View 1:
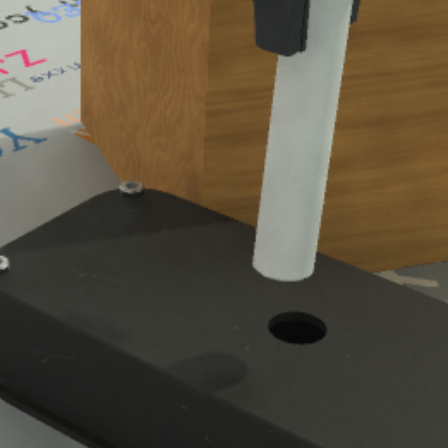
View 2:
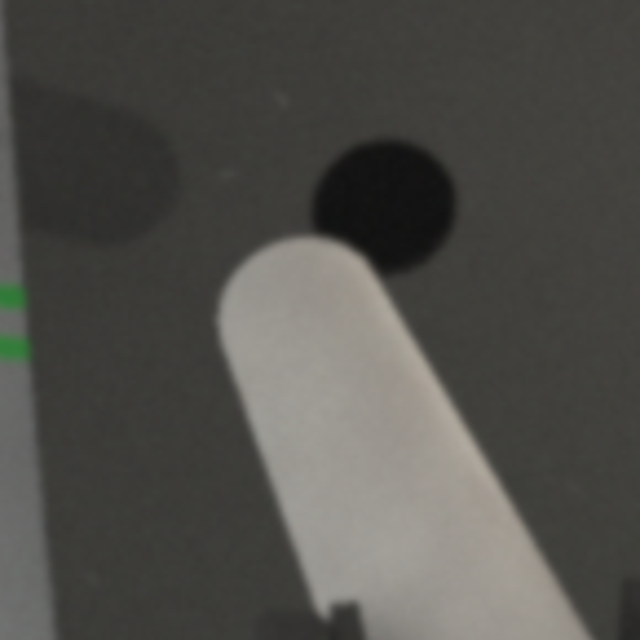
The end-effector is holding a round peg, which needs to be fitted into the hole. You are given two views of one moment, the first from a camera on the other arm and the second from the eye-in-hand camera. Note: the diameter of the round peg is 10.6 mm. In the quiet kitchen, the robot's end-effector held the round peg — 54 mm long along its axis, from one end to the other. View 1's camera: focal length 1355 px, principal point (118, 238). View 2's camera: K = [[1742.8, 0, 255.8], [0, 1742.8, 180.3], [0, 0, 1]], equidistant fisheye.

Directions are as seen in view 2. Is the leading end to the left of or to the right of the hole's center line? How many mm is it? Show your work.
Leading end at (299, 311), hole at (384, 209)
Gap along the axis ≈ 16.4 mm
Pushed straight in, it lands at (280, 220)
Its miss has a component of 103.2 px to the left
Scale that way ≈ 13.69 px/mm
Offset = 103.2 / 13.69 = 7.5 mm
=> Left, 7.5 mm
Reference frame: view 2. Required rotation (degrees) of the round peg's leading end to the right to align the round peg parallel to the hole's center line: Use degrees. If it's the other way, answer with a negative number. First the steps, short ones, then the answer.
Leading end at (299, 311)
30 mm back along its center line: (412, 551)
If it were straight, that would be at (350, 561)
The difference has a component of 62.0 px to the right
At about 20.47 px/mm, that's 62.0 / 20.47 = 3.0 mm
Its tail end leans asin(3.0 / 30) = 6° that way, so its leading end points to the left
=> 6
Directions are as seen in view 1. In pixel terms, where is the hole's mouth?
(297, 327)
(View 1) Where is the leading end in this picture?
(282, 269)
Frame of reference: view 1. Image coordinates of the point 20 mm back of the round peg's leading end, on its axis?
(296, 162)
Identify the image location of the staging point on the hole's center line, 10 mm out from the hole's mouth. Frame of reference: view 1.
(301, 281)
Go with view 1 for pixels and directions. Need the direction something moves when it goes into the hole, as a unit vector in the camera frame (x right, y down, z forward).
[-0.01, 0.86, 0.50]
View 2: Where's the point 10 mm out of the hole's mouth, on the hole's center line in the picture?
(403, 261)
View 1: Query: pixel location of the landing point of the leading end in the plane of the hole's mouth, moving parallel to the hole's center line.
(276, 346)
